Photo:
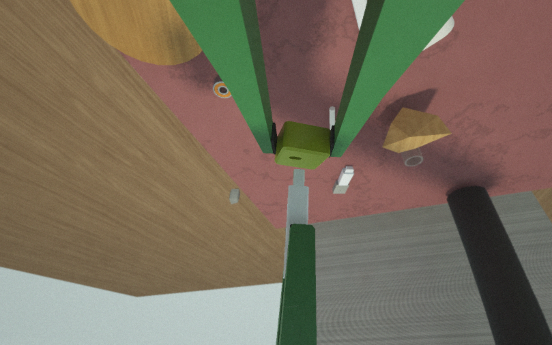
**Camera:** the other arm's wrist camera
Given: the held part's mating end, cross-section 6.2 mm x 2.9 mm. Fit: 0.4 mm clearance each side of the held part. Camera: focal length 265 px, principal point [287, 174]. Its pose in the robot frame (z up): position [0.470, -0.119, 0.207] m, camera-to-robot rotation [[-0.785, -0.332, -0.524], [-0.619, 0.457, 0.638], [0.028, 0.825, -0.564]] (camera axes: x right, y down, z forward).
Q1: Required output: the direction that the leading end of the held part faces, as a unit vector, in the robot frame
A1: [0.07, -0.22, -0.97]
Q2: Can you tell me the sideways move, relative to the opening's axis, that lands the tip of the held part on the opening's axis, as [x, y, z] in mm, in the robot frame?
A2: [2.5, 1.0, 0.0]
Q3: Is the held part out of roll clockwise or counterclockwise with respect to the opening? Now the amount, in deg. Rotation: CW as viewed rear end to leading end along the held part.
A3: Can't tell exactly from this view: probably between 3° clockwise and 39° counterclockwise. A closer look or another angle would help.
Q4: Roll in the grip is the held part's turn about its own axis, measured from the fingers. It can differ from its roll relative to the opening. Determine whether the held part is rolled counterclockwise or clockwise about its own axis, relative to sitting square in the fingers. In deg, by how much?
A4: Can't tell exactly from this view: probably between 6° clockwise and 36° counterclockwise. I'd look again from closer, or from another side.
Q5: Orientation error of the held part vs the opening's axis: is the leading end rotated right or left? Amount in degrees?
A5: 1° left
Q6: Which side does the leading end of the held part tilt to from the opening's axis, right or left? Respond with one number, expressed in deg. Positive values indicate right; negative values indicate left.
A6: -1
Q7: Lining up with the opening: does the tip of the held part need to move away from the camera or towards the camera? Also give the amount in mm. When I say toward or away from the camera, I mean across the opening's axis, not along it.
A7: 0.7 mm towards
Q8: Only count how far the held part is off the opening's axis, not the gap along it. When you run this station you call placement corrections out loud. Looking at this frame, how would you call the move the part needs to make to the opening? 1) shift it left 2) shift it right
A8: 1
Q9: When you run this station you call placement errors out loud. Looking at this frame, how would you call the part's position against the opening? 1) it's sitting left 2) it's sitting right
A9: 2
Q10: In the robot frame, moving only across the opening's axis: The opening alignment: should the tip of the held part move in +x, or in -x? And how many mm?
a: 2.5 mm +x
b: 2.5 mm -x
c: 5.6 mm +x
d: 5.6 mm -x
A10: a
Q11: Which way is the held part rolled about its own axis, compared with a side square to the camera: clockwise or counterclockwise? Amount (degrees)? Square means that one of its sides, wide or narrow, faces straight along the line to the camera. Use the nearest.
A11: Hard to tell from this view: somewhere between 35° clockwise and 7° counterclockwise. I'd look again from closer, or from another side.
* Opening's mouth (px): [295, 158]
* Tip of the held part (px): [299, 170]
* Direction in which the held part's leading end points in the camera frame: [0.05, -0.93, 0.37]
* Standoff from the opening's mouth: 6.6 mm
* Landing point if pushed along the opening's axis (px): [299, 158]
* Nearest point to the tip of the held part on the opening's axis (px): [294, 169]
